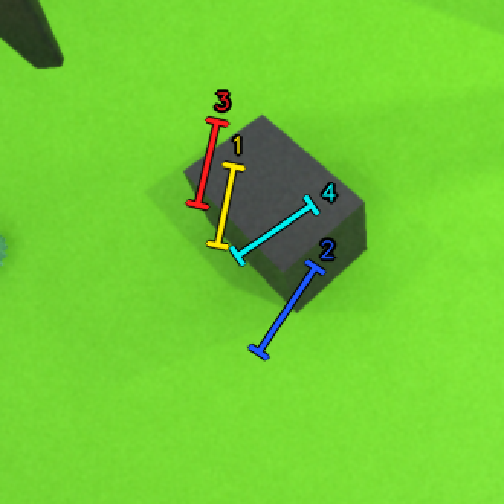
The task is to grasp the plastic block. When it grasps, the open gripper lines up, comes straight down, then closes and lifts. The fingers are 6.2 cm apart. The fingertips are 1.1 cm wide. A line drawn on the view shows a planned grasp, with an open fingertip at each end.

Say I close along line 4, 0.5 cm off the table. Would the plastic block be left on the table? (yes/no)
yes
